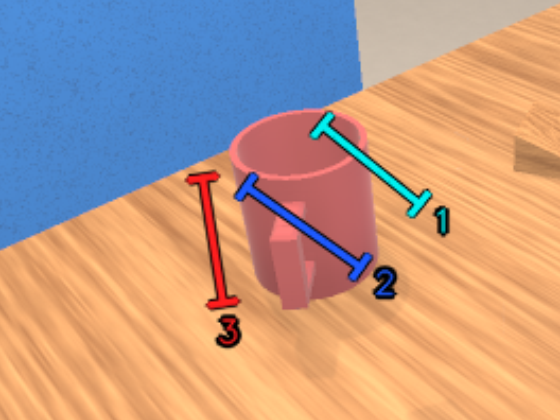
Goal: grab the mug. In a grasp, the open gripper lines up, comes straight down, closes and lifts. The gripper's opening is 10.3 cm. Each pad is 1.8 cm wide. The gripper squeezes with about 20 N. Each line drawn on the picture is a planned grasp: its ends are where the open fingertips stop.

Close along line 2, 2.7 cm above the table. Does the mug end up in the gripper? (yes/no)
yes
